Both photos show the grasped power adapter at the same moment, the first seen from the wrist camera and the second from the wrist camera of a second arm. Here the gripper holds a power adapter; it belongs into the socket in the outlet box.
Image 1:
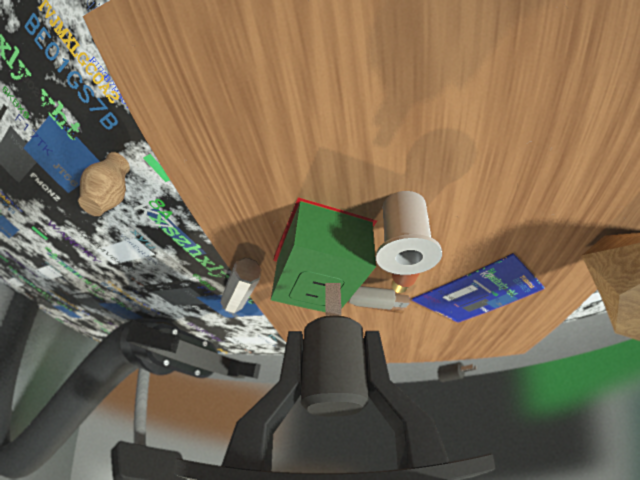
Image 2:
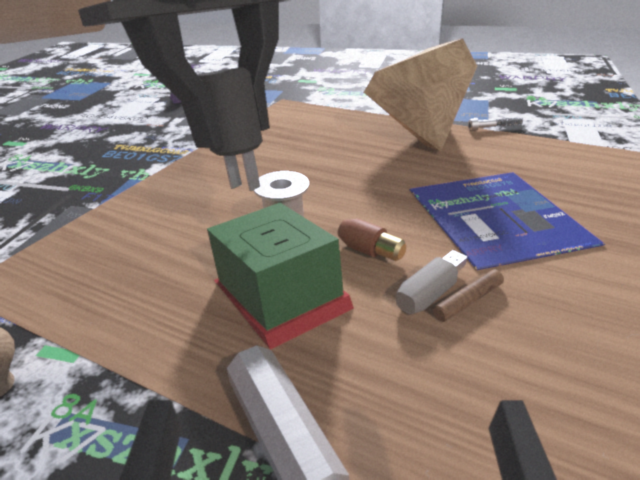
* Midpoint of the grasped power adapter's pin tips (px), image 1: [332, 292]
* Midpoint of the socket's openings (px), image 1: [315, 289]
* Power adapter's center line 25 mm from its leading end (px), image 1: [333, 342]
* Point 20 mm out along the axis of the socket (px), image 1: [313, 323]
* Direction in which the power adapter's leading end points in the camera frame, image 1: [0.00, -0.67, 0.75]
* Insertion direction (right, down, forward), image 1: [0.04, -0.73, 0.68]
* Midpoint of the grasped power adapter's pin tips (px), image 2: [245, 188]
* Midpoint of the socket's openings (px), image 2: [274, 237]
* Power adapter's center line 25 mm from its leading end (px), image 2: [234, 135]
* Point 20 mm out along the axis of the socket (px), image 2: [267, 196]
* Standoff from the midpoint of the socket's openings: 16.0 mm
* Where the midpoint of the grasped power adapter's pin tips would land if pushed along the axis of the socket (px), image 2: [251, 218]
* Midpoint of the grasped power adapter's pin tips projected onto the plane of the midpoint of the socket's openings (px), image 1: [333, 263]
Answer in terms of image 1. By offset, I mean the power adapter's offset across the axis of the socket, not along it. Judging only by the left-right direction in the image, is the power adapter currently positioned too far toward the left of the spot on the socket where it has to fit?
No
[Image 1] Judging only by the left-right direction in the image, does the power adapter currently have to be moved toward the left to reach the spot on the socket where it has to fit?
Yes
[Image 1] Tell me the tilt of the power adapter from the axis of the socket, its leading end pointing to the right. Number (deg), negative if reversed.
-2.3
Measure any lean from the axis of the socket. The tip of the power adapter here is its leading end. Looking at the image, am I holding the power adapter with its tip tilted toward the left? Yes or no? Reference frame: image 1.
Yes
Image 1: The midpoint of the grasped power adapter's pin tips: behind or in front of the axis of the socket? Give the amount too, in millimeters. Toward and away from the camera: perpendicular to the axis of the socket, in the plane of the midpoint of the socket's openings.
23.4 mm in front
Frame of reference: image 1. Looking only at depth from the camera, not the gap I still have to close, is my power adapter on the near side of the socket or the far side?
It's on the near side.
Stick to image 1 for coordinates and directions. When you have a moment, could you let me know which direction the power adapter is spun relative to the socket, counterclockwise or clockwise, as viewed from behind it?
Counterclockwise
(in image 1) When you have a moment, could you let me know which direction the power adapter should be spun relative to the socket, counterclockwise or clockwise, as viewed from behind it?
Clockwise
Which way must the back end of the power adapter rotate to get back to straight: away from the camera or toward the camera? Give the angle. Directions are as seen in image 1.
Away from the camera, 5.5°
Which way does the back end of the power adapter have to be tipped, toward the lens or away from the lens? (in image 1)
Away from the lens
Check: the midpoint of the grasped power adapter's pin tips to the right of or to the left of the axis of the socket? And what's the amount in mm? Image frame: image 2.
9.1 mm left
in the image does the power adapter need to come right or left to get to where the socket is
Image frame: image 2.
right
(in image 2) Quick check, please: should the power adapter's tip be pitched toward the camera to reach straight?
No
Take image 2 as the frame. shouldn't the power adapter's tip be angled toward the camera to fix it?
no
